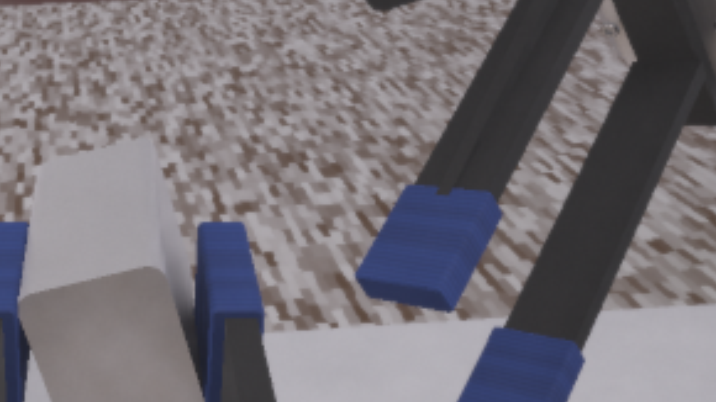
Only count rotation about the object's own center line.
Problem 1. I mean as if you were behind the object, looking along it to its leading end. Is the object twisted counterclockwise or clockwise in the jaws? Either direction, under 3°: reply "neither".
counterclockwise
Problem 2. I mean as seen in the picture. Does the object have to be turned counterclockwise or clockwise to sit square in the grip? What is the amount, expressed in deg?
16° clockwise
